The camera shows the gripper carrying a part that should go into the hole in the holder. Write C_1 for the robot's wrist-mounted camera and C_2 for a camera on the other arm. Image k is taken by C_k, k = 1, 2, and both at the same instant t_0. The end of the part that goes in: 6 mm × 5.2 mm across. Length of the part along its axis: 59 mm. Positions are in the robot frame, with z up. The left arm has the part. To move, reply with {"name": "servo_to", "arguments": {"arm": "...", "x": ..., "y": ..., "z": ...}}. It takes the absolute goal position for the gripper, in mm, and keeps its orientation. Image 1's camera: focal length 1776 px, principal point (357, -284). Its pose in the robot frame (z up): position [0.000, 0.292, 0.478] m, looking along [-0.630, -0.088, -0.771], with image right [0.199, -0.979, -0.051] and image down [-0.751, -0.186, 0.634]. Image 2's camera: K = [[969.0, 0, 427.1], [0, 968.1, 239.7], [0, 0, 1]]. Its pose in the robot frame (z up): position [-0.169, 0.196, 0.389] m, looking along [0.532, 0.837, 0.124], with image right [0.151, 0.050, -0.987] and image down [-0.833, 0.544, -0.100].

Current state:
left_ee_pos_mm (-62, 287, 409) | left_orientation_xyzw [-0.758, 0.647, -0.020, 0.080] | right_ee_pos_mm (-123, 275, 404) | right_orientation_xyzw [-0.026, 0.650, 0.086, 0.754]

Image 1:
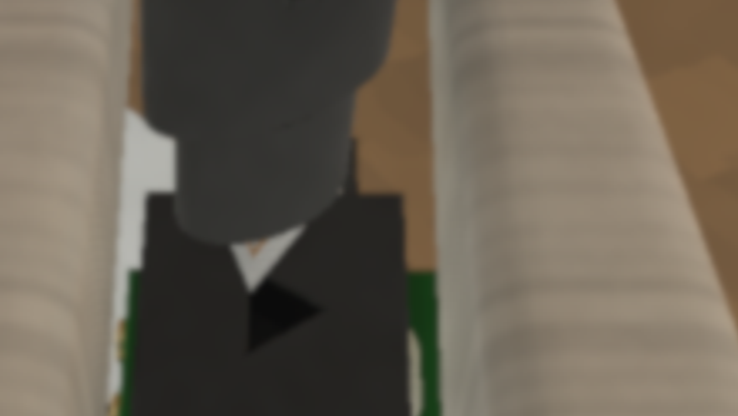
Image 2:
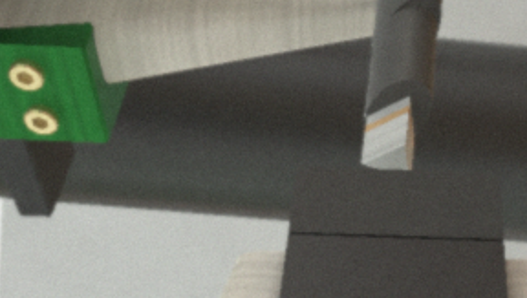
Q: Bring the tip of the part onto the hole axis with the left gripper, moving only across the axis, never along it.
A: {"name": "servo_to", "arguments": {"arm": "left", "x": -62, "y": 286, "z": 408}}
